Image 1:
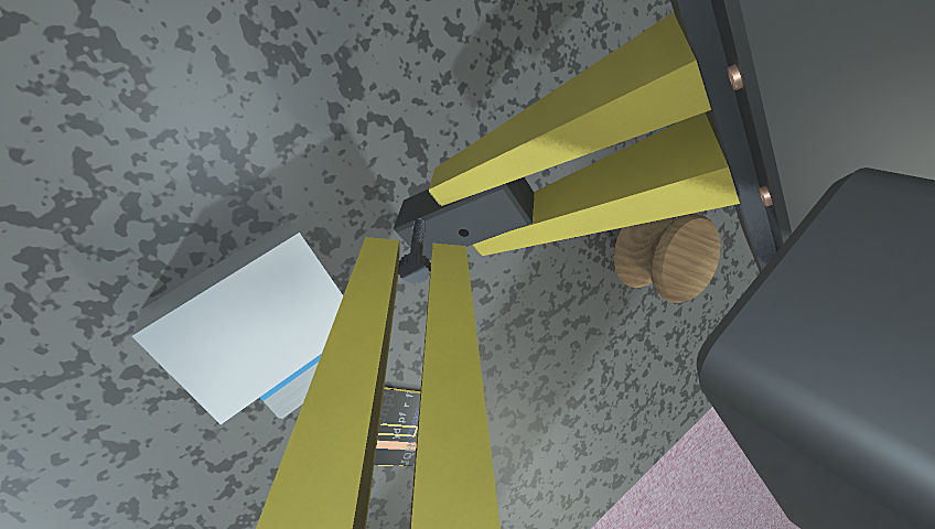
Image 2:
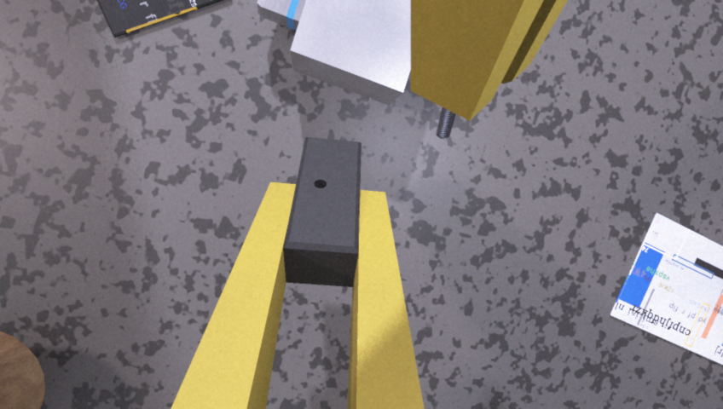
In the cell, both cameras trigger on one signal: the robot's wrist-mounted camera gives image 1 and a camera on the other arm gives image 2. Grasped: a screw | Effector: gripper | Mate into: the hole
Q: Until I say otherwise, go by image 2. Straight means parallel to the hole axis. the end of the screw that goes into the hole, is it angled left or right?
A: right
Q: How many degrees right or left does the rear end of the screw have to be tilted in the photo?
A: 4° right.
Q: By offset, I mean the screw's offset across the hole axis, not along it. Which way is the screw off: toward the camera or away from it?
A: Toward the camera, 4.8 mm.
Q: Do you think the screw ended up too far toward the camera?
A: Yes
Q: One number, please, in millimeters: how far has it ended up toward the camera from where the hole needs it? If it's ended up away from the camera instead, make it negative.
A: +4.8 mm
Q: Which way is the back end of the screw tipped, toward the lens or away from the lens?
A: Toward the lens
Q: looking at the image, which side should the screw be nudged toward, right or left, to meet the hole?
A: left
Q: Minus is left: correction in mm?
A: -26.2 mm
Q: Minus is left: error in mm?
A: 26.2 mm
